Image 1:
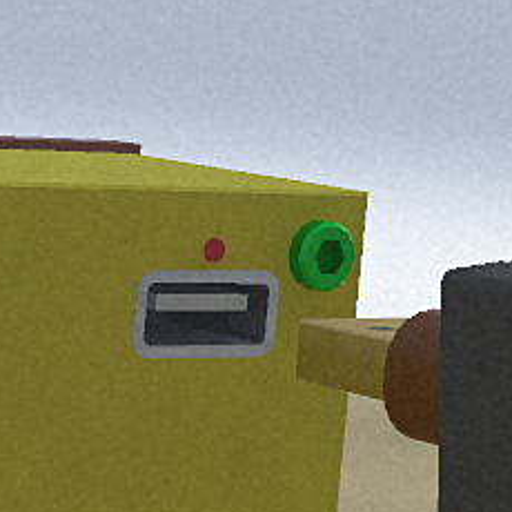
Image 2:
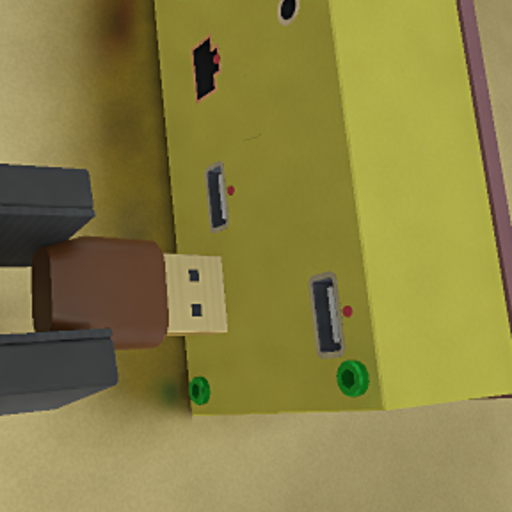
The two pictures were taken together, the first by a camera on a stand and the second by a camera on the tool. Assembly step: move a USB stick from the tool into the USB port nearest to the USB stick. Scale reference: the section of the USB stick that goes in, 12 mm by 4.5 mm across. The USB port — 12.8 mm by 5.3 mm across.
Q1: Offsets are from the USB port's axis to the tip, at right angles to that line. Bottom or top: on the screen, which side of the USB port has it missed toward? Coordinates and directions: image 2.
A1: top

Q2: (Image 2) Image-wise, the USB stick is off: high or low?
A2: High

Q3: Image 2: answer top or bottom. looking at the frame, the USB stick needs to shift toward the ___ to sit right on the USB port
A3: bottom

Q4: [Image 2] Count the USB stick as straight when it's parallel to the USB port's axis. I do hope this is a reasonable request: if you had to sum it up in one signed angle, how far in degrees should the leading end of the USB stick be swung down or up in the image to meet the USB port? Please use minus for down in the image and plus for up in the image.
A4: +2°

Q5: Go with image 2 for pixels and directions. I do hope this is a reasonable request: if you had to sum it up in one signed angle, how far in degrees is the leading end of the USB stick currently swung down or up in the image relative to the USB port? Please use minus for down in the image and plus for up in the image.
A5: -2°

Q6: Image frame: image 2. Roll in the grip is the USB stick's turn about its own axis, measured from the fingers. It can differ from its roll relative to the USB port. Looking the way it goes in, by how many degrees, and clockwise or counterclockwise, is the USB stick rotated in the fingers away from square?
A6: It's rotated 6° clockwise away from square.
